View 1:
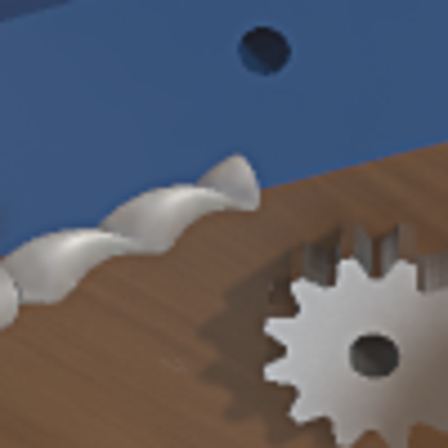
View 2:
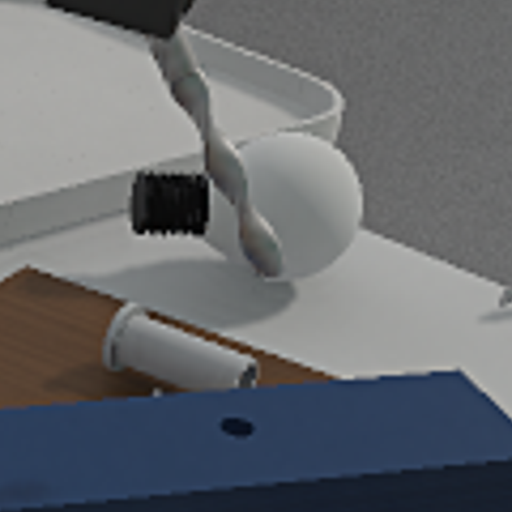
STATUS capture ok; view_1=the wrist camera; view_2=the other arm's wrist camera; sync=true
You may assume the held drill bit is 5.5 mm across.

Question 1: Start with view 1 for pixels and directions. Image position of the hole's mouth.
[264, 51]
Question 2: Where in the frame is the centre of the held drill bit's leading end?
[246, 181]
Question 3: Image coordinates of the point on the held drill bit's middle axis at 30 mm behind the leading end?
[29, 278]
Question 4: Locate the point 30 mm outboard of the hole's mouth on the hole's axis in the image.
[239, 176]
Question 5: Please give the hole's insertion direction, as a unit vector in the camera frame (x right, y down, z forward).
[0.12, -0.32, 0.94]
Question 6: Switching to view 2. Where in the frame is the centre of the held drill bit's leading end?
[272, 272]
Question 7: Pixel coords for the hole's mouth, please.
[237, 427]
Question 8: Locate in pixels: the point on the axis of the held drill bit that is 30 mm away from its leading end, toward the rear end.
[193, 98]
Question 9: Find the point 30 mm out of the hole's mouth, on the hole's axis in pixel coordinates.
[269, 264]
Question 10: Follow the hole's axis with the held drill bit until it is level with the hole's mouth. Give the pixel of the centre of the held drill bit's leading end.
[240, 430]
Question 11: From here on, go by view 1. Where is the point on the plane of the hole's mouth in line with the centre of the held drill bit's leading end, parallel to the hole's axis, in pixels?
[268, 59]
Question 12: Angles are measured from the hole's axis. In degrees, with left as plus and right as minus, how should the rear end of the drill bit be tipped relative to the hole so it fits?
-32.3°
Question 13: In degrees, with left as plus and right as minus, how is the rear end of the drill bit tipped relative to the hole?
+32.3°
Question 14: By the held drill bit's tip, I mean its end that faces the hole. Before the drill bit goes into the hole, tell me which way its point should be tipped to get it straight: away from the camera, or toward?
Toward
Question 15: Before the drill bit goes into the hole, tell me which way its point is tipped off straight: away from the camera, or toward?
Away
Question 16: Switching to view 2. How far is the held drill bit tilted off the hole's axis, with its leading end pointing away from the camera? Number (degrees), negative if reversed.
-1.4
